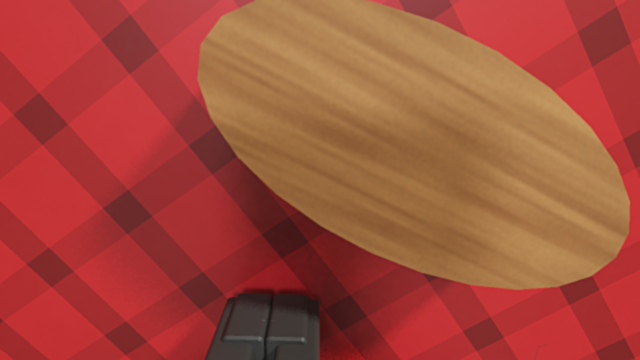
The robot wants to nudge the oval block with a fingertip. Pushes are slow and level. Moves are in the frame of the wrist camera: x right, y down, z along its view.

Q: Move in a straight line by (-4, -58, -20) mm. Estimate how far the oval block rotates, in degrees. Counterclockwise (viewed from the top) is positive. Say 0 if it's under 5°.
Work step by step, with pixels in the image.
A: The push goes from (273, 329) to (242, 84).
In the image, it goes mostly up.
The center of mass is at (411, 145). Projected to the push's height, it's at (403, 137).
The push's line passes left of the center of mass.
Pushing up, left of the center of mass, turns it clockwise.
Answer: -26

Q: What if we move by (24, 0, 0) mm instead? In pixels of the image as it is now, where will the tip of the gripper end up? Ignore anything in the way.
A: (368, 329)
